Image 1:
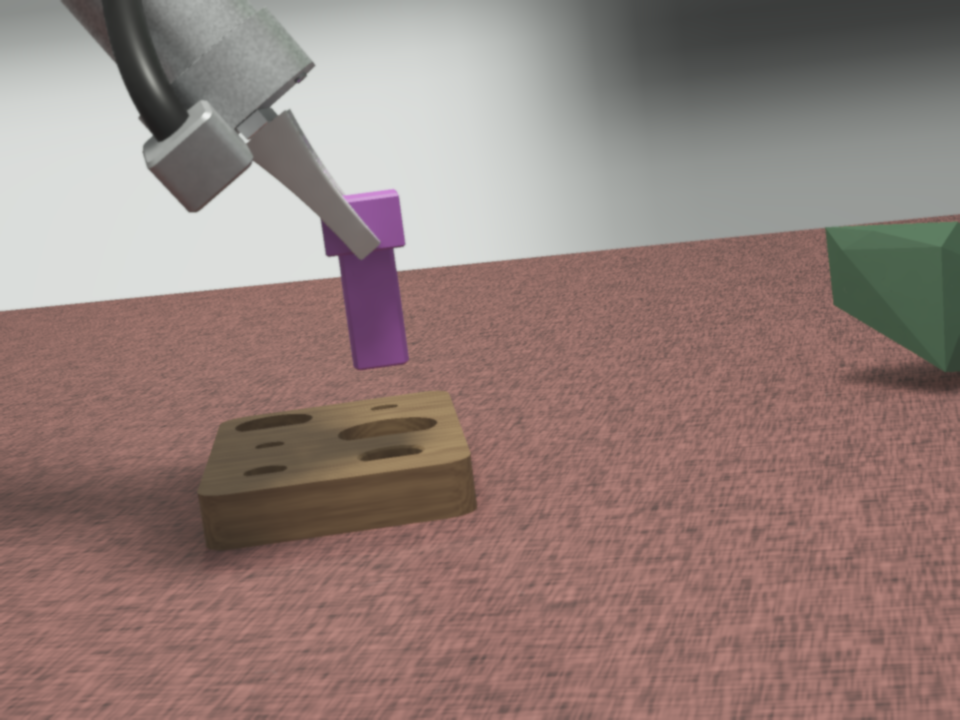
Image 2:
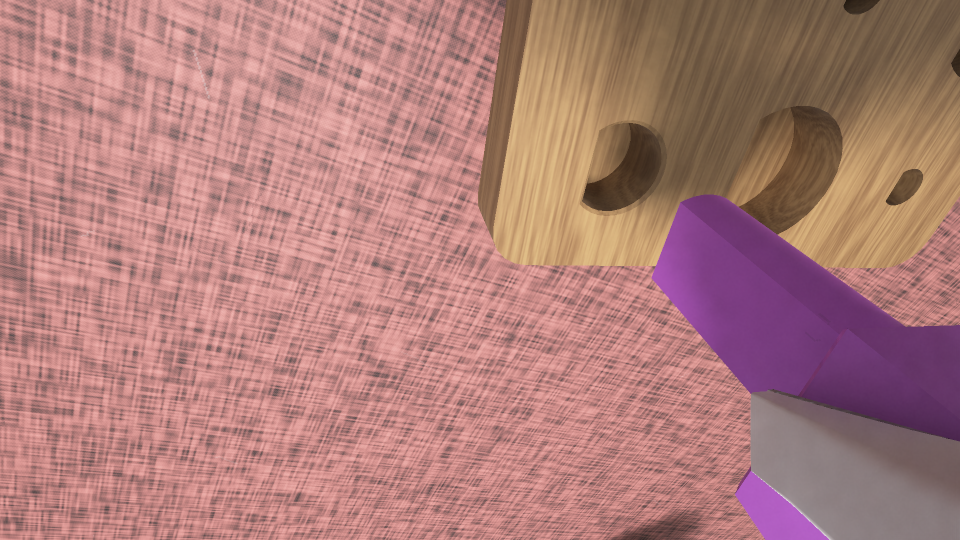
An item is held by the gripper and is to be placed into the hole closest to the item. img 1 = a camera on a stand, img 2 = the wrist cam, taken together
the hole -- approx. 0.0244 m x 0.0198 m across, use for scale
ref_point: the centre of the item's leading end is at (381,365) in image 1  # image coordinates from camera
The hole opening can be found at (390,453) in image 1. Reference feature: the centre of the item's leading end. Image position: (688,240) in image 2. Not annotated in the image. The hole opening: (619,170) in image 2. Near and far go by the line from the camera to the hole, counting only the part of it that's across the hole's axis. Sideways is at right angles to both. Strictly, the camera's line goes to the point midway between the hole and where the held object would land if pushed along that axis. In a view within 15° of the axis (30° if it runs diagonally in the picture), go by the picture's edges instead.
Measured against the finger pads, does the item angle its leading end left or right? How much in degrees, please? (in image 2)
0 degrees
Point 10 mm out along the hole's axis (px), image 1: (387,427)
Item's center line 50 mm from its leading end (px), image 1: (363,235)
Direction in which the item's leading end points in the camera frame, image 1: [0.13, 0.98, 0.16]
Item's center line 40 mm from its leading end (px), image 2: (842,381)
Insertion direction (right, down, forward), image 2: [-0.20, -0.55, 0.81]
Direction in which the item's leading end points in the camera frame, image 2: [-0.20, -0.55, 0.81]
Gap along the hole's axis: 34.2 mm
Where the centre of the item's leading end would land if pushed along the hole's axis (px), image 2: (618,174)
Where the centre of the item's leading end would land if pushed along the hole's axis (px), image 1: (393,452)
